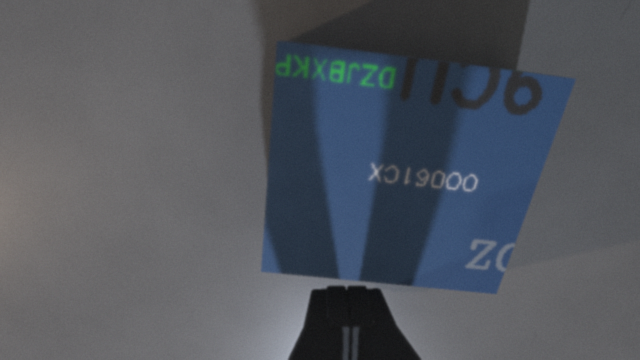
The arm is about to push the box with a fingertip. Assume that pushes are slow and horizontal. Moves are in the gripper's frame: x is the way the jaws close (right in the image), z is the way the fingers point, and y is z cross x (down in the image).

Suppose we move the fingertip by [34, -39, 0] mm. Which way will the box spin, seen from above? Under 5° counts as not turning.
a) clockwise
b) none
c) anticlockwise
c

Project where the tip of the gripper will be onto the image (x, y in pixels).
[463, 203]

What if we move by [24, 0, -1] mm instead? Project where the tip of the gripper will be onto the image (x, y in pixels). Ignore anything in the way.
[419, 313]

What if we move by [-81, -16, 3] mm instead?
[94, 267]
